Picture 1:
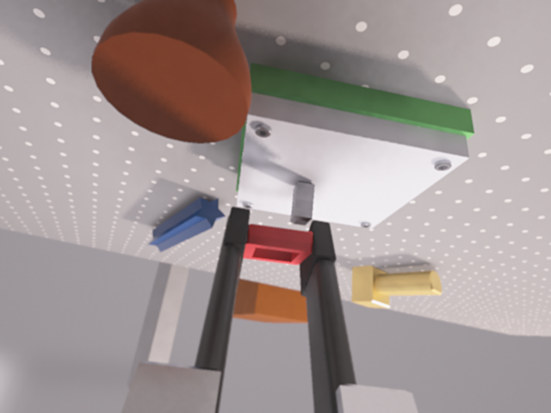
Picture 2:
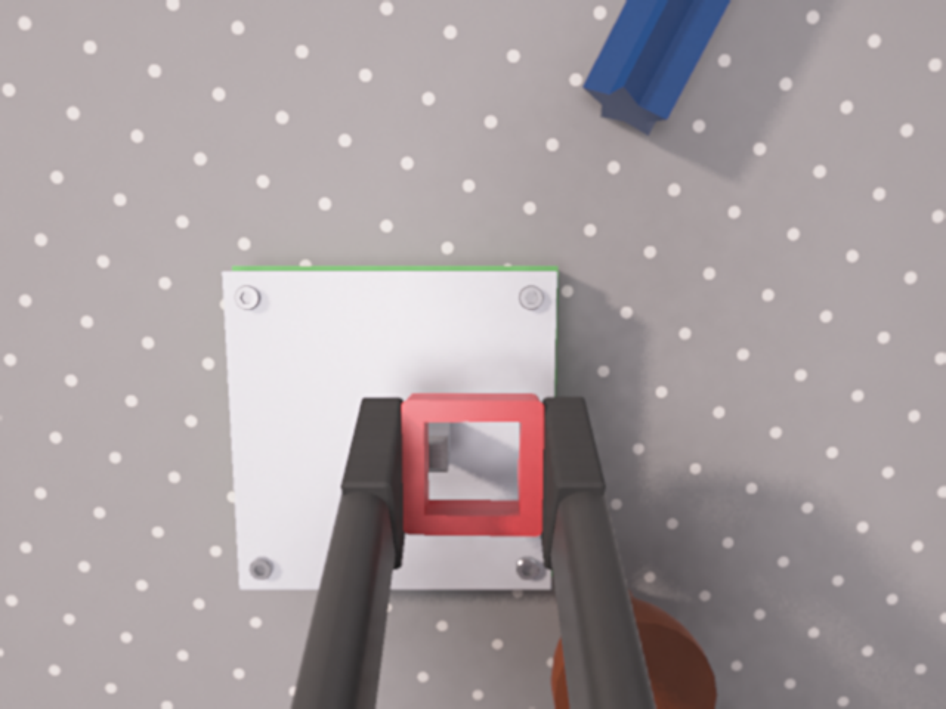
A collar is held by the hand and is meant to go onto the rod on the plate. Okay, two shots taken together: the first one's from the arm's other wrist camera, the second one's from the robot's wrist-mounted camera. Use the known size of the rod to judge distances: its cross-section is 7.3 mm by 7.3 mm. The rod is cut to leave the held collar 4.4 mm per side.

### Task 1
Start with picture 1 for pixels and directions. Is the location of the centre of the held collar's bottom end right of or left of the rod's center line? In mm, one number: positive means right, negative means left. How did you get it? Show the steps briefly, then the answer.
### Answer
Leading end at (276, 236), rod at (300, 223)
Gap along the axis ≈ 6.4 mm
Pushed straight on, it lands at (278, 221)
Its miss has a component of 22.5 px left
Scale that way ≈ 2.55 px/mm
Offset = 22.5 / 2.55 = 8.8 mm
So: -8.8
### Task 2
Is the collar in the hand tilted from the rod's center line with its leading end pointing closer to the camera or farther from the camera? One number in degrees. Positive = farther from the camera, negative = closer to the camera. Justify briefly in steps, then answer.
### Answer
If it were straight, the collar would be seen about 72° from end-on
It's seen about 73° from end-on
Its back end leans 73 - 72 = 1° farther from the camera, so its leading end points closer to the camera
So: -1
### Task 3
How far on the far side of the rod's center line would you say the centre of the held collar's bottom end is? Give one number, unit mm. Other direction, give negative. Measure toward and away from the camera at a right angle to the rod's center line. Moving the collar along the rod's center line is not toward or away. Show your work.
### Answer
Picture 1: leading end at (276, 236), rod at (300, 223)
Picture 2: leading end at (473, 456), rod at (428, 456)
Let g be the gap along the axis, d the offset away from picture 1's camera, and s the offset to the right in picture 1
s ≈ -8.8 mm
In picture 1 it looks 6.1 mm out along the axis: 0.94 g + 0.35 d + 0.01 s = 6.1
In picture 2 it looks -2.0 mm out along the axis: 0.31 g - 0.87 d + 0.39 s = -2.0
Solving: g = 6.4 mm, d = 0.6 mm
So: 0.6
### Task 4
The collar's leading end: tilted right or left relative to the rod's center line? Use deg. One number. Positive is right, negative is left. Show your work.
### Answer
Leading end at (276, 236)
10 mm back along its center line: (274, 262)
If it were straight, that would be at (273, 262)
The difference has a component of 0.6 px right
At about 2.68 px/mm, that's 0.6 / 2.68 = 0.2 mm
Its back end leans asin(0.2 / 10) = 1° that way, so its leading end points left
So: -1
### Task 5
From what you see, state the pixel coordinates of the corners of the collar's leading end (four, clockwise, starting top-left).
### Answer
(249, 222), (313, 231), (299, 247), (244, 240)
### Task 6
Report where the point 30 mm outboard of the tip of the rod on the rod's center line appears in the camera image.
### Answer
(293, 302)
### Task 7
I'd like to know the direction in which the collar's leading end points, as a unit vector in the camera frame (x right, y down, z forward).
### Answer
[0.09, -0.92, 0.38]
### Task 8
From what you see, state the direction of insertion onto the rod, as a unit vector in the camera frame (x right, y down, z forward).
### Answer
[0.11, -0.91, 0.39]
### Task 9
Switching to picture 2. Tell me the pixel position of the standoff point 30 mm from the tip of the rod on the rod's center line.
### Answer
(410, 523)
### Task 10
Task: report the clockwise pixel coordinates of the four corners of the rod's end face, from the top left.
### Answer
(415, 443), (440, 443), (441, 468), (416, 468)
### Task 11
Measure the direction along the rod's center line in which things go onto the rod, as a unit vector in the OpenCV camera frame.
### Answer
[0.00, -0.12, 0.99]
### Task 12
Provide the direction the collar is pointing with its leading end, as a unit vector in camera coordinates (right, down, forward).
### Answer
[0.03, -0.11, 0.99]
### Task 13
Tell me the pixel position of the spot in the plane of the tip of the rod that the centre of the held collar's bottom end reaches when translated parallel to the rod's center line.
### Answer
(473, 446)
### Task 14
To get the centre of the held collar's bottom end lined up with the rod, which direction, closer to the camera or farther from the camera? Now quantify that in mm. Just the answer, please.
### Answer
Farther, 3.1 mm
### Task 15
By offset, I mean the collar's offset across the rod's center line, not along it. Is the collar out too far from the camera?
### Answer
No
